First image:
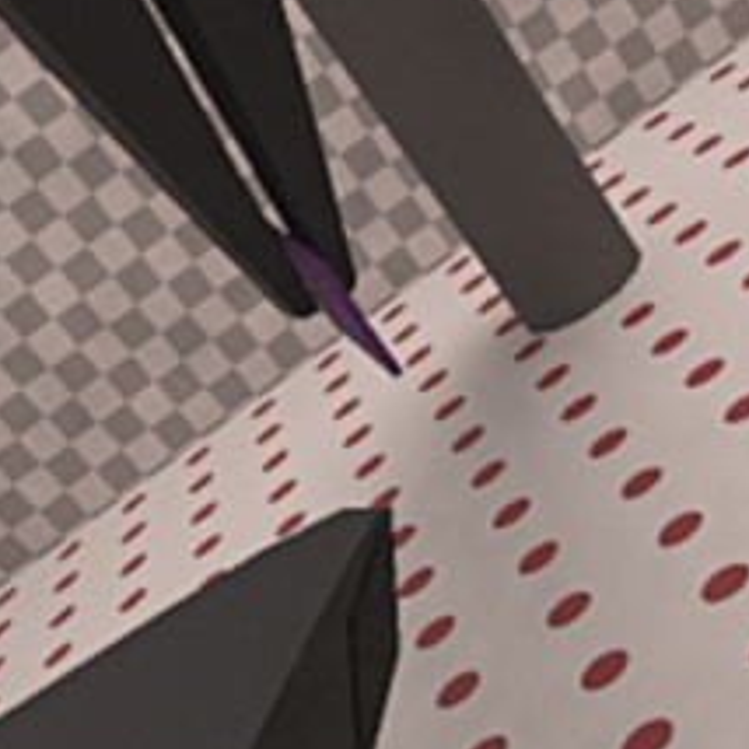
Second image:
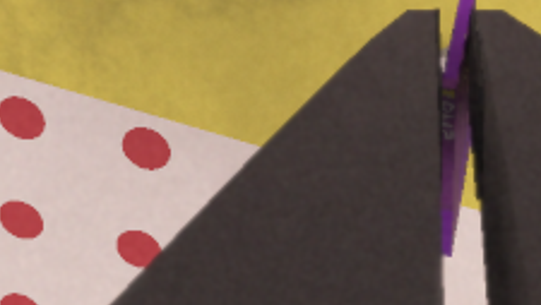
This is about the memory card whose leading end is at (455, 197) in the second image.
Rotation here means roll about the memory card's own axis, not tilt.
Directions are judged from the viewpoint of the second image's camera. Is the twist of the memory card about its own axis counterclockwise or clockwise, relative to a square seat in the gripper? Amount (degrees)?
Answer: Clockwise, 8.6°
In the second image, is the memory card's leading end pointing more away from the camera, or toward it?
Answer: Away
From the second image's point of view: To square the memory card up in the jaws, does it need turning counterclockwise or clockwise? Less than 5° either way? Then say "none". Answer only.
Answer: Counterclockwise
